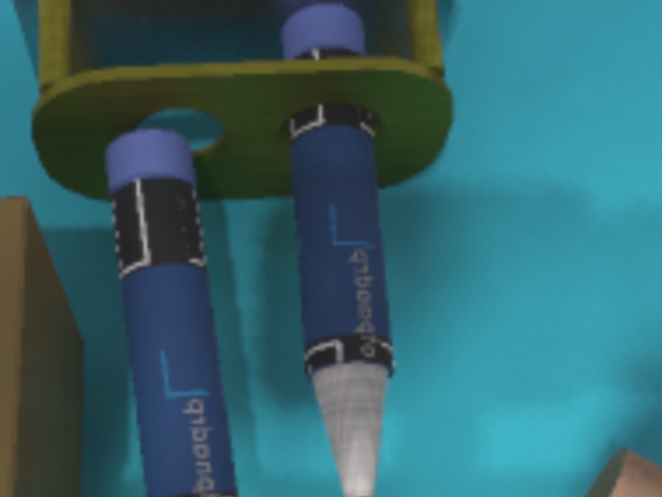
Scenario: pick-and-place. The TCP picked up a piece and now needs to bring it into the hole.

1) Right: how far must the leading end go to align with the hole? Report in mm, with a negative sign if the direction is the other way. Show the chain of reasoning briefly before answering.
Leading end at (147, 146), hole at (180, 139)
Gap along the axis ≈ 2.9 mm
Pushed straight in, it lands at (147, 130)
Its miss has a component of 32.7 px left
Scale that way ≈ 6.12 px/mm
Offset = 32.7 / 6.12 = 5.3 mm
Final answer: 5.3
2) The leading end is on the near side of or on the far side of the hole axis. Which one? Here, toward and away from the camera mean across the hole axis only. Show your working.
Leading end at (147, 146), hole at (180, 139)
Gap along the axis ≈ 2.9 mm
Pushed straight in, it lands at (147, 130)
Its miss has a component of 9.7 px to the near side
Scale that way ≈ 3.32 px/mm
Offset = 9.7 / 3.32 = 2.9 mm
Final answer: near side
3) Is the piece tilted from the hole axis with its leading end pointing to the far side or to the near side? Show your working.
If it were straight, the piece would be seen about 59° from end-on
It's seen about 61° from end-on
Its tail end leans 61 - 59 = 2° to the far side, so its leading end points to the near side
Final answer: near side
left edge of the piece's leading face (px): (111, 150)
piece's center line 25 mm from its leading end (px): (166, 291)
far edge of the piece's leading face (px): (148, 164)
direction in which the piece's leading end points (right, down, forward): [-0.14, -0.97, 0.22]
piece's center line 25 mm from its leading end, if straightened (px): (152, 289)
